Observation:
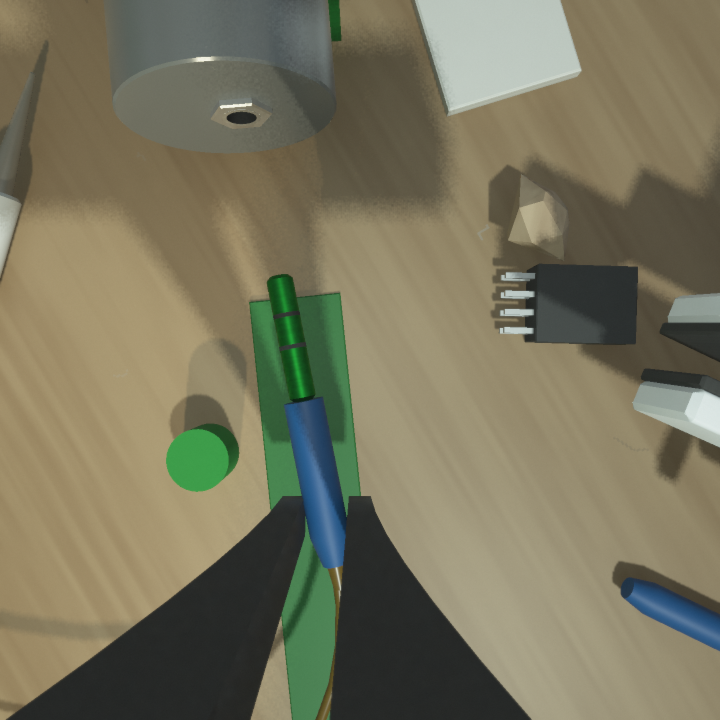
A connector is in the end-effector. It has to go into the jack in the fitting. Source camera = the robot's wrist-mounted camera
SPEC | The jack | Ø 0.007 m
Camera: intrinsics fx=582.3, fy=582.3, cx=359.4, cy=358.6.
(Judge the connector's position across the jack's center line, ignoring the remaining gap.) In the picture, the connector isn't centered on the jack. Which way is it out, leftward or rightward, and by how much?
Rightward, 5.5 mm

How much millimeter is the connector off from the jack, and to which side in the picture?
5.5 mm to the right

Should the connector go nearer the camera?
Yes

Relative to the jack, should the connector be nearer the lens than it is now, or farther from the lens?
Nearer

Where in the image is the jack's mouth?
(241, 117)

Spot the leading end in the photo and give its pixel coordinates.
(278, 276)

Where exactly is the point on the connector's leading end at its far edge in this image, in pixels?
(278, 277)

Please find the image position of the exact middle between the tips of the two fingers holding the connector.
(327, 514)

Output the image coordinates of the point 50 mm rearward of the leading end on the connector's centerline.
(319, 483)

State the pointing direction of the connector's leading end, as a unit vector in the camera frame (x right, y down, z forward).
[-0.19, -0.98, -0.01]

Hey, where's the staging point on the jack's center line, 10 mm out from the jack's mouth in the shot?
(245, 160)

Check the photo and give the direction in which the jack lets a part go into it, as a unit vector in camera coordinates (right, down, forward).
[-0.08, -1.00, 0.00]

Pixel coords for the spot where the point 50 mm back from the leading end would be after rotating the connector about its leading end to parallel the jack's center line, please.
(296, 487)

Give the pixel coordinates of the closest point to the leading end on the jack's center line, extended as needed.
(255, 276)

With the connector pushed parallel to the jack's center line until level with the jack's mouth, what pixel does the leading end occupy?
(265, 119)
